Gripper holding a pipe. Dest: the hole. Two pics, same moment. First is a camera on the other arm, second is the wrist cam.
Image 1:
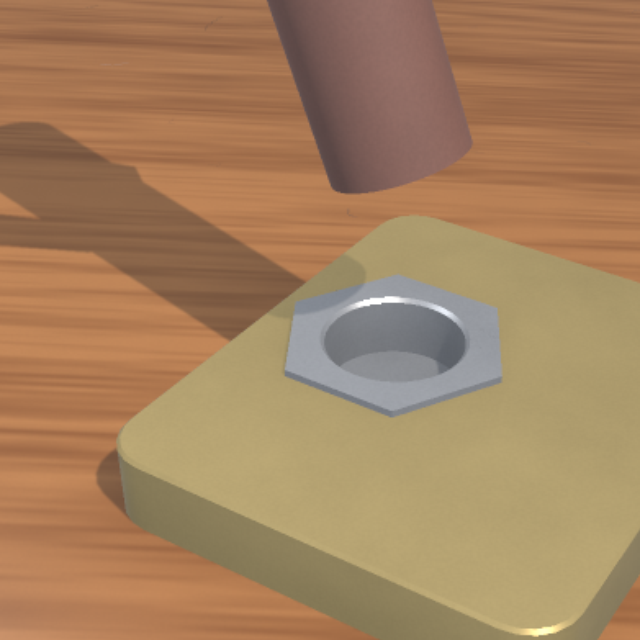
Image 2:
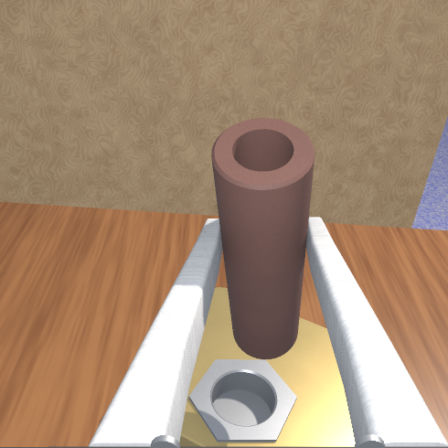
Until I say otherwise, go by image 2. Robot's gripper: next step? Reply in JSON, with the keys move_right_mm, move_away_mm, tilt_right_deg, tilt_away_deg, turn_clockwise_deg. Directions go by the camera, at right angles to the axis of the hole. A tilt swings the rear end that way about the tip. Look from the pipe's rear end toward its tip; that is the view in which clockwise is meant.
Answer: {"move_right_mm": -5.2, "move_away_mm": -1.7, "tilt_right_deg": 5, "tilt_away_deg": 20, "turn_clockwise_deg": 0}
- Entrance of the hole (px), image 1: (395, 337)
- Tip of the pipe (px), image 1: (401, 162)
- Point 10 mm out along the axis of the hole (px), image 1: (396, 303)
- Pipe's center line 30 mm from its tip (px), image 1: (358, 28)
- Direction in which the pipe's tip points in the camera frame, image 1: [0.28, 0.85, 0.44]
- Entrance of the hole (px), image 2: (243, 396)
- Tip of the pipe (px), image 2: (265, 328)
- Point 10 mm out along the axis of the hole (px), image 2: (245, 383)
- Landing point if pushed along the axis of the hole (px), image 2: (253, 395)
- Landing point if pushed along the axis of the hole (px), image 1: (397, 350)

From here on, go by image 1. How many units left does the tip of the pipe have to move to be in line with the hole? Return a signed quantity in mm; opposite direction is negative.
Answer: 0.5

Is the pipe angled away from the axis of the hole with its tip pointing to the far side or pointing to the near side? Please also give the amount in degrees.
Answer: Near side, 9.9°

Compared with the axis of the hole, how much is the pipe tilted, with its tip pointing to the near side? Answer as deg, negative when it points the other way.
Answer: 9.9
